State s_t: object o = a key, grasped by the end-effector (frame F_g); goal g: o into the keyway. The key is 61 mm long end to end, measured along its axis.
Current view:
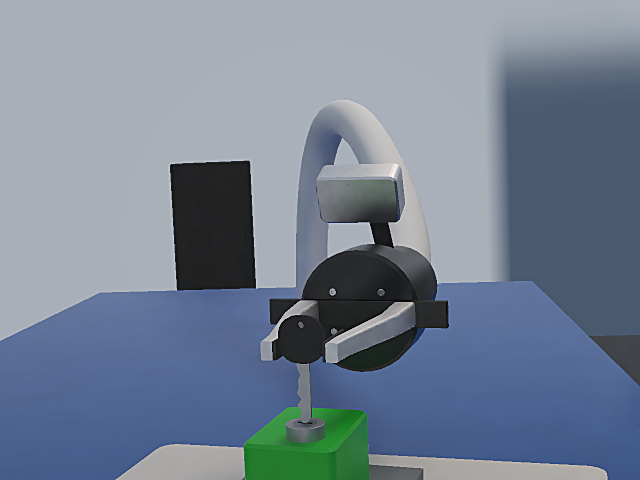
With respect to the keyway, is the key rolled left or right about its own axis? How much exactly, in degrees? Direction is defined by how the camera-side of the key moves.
Unclear from this view: somewhere between 21° left and 12° right. I'd look again from closer, or from another side.

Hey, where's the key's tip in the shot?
[305, 422]

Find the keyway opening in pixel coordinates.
[305, 422]

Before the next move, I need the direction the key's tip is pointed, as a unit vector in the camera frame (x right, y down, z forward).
[0.04, 0.99, 0.10]

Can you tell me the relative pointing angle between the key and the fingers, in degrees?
90°

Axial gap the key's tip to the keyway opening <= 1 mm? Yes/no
yes

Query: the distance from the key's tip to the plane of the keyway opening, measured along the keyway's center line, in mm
0.2 mm

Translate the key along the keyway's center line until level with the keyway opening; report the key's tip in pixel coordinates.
[305, 422]
